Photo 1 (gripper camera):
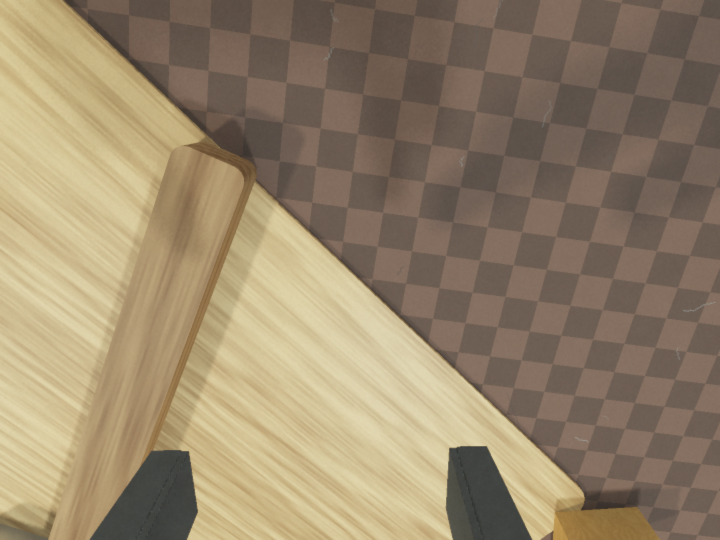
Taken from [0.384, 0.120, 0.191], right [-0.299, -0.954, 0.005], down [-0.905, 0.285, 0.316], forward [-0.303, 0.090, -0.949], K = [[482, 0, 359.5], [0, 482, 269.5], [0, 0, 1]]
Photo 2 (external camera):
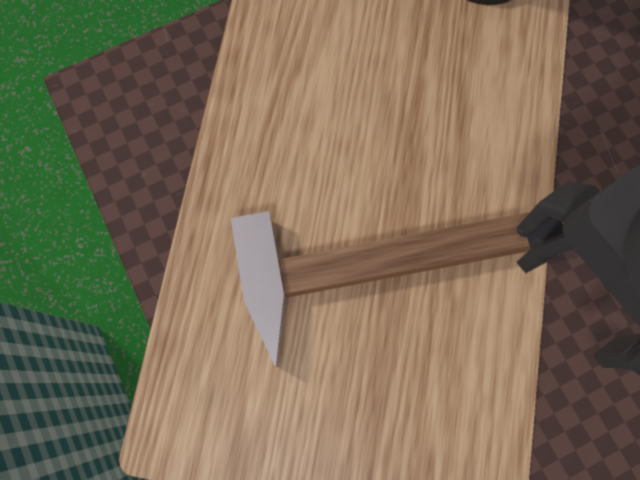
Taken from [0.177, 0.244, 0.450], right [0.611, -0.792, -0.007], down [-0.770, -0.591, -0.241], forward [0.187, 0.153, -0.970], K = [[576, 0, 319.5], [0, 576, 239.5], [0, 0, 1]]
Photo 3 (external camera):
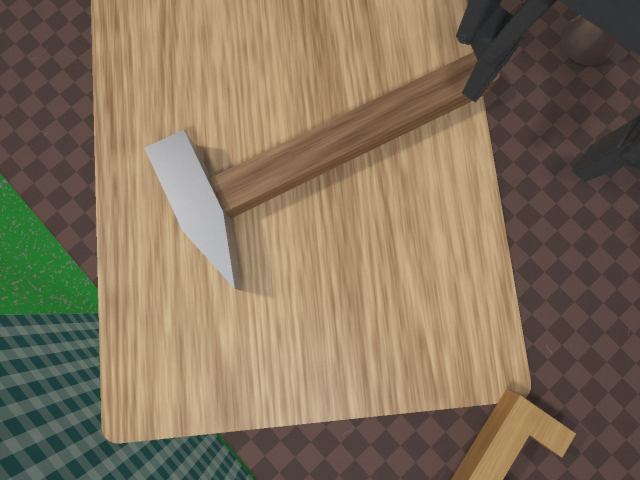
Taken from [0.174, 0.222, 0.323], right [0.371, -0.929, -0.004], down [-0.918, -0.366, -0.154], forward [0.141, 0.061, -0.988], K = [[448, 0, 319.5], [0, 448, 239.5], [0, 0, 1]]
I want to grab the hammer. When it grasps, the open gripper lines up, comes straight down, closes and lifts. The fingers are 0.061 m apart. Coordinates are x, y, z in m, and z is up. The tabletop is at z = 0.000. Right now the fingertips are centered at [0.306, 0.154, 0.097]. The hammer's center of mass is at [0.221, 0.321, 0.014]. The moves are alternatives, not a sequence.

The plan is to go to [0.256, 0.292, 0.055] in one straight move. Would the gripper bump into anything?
No.

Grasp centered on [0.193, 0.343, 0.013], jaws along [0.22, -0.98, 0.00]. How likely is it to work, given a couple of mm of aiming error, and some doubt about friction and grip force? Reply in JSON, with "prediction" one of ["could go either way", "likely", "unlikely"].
{"prediction": "unlikely"}

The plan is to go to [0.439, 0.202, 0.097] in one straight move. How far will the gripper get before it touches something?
All the way
